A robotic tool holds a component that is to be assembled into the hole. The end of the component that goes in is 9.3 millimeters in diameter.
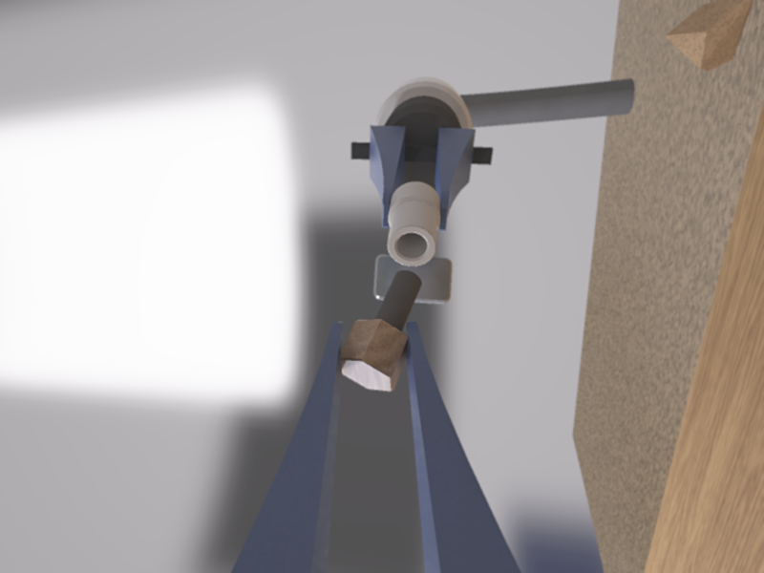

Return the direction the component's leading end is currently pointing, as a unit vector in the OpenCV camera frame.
[0.37, -0.75, 0.54]
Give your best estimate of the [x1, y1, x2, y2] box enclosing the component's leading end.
[399, 270, 419, 284]
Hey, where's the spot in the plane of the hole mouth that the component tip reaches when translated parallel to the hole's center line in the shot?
(411, 252)
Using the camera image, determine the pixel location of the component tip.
(409, 277)
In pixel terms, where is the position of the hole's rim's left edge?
(396, 245)
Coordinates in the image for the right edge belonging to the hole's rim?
(427, 248)
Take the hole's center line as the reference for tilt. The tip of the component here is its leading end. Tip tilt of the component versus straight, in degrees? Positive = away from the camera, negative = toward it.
-16°
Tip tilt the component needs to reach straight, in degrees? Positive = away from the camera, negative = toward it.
+16°
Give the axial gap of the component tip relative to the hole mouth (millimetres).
14.6 mm
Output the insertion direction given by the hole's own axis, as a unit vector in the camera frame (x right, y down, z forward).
[0.10, -0.62, 0.78]
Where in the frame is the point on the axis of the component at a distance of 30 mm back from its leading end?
(374, 354)
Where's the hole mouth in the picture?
(411, 246)
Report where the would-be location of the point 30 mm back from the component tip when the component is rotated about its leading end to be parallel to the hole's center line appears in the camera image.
(403, 344)
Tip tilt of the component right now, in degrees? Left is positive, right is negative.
-16°
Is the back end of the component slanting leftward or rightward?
It slants leftward.
